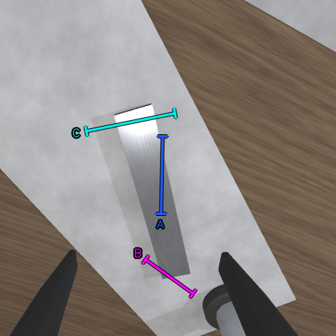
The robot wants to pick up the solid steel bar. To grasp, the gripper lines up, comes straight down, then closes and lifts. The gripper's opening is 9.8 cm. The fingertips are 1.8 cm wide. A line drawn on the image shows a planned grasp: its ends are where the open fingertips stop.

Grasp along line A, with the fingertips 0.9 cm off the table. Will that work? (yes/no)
no
